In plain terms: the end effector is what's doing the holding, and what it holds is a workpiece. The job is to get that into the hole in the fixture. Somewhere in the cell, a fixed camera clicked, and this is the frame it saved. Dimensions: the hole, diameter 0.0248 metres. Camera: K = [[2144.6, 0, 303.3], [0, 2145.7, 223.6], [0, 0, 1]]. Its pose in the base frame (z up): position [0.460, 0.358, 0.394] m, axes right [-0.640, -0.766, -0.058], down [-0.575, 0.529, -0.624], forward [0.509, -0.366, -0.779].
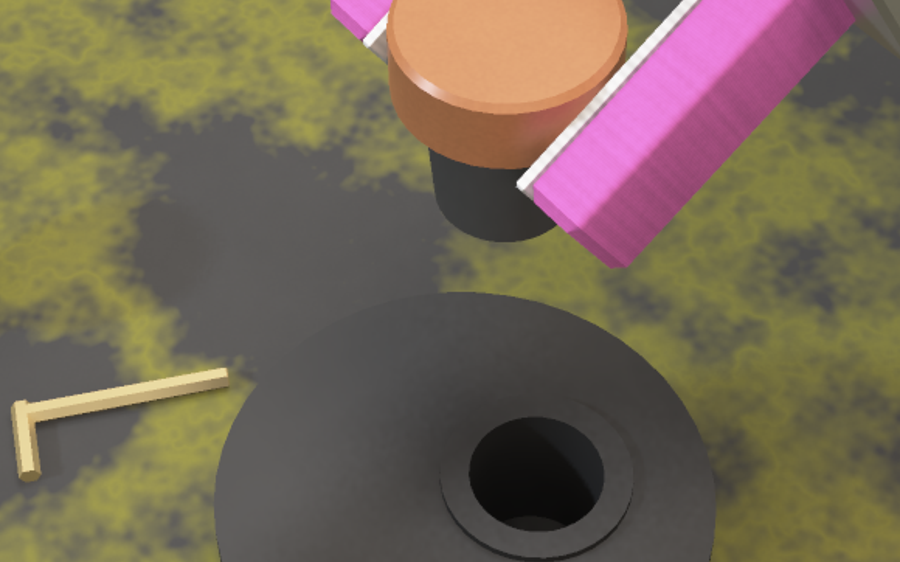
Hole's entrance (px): (536,473)
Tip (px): (504,187)
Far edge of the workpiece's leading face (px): (507,134)
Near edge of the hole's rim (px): (534,531)
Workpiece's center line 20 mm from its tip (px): (505,100)
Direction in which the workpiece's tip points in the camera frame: [0.07, 0.63, 0.78]
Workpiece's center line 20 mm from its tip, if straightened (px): (506,100)
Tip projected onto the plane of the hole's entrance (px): (498,470)

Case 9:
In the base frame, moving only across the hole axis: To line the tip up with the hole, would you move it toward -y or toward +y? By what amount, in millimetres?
4.8 mm -y

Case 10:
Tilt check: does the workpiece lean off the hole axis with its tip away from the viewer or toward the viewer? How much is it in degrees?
0.3 degrees toward

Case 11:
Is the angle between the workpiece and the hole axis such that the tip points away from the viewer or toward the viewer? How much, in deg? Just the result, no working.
0.3 degrees toward

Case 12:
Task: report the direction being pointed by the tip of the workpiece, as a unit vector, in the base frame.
[-0.01, 0.00, -1.00]

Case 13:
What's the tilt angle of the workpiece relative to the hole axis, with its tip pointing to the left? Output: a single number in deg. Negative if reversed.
-0.5

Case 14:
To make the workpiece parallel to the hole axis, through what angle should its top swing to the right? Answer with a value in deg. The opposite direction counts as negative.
+0.5

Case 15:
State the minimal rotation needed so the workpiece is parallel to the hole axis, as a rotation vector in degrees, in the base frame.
[0, -1, 0]

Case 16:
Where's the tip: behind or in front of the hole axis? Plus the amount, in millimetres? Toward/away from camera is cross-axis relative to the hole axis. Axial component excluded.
0.2 mm behind
